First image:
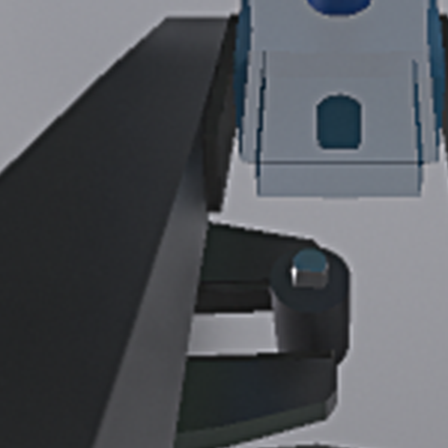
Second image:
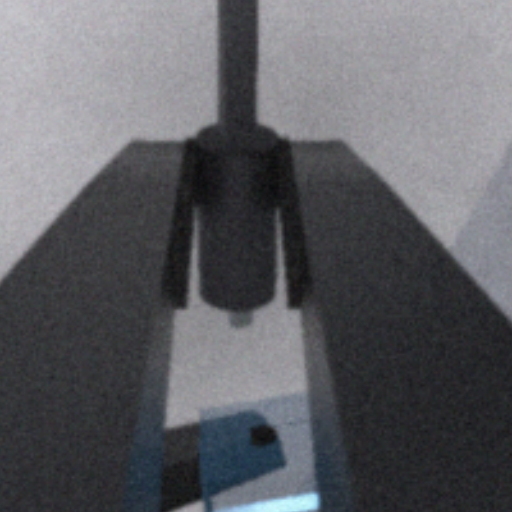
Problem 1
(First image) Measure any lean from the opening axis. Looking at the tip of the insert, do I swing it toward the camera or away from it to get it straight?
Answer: Away

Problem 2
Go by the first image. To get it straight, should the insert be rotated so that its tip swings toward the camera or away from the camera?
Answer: Away from the camera

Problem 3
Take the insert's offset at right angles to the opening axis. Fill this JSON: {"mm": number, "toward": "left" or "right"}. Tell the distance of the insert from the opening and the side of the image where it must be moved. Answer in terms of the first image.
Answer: {"mm": 4.1, "toward": "right"}

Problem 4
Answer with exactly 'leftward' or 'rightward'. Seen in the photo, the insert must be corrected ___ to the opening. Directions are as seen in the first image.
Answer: rightward

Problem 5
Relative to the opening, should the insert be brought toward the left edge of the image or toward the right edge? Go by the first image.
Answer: It should be brought toward the right edge.
